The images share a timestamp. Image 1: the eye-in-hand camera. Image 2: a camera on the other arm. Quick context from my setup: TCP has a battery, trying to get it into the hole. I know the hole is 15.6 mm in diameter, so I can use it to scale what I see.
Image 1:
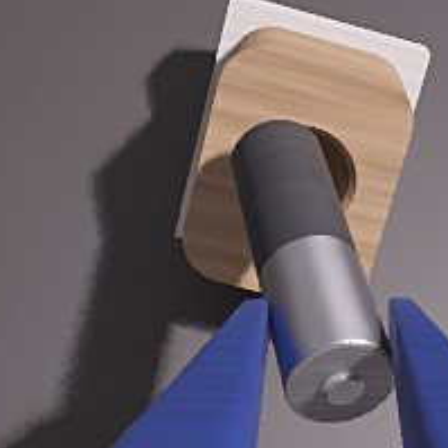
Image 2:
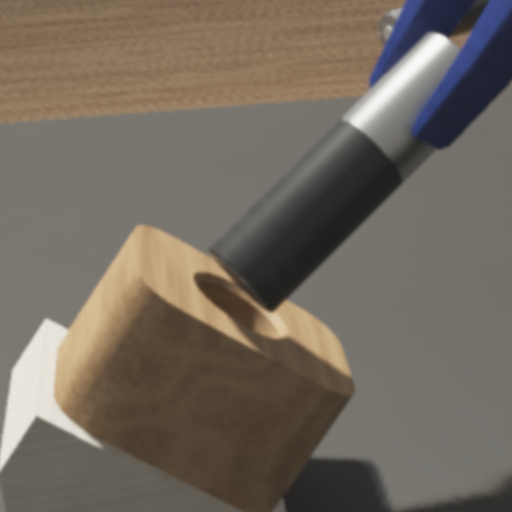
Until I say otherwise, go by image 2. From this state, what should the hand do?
Tilt the battery's rear end 11° left and 21° towards the camera, pivoting on its tip. Move the battery 2.2 mm right and 5.8 mm away from the camera. Then push it straight in.
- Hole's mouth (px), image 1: (301, 180)
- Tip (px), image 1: (275, 157)
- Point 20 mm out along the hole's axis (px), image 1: (298, 215)
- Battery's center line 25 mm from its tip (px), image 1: (305, 257)
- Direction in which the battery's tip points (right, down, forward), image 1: [-0.21, -0.63, 0.75]
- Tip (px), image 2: (239, 282)
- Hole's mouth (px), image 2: (241, 304)
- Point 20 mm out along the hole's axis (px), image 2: (309, 202)
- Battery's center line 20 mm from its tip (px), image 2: (329, 192)
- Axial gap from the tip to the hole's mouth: 4.5 mm
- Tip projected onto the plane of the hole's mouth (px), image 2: (223, 305)
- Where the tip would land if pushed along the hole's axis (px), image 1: (277, 150)
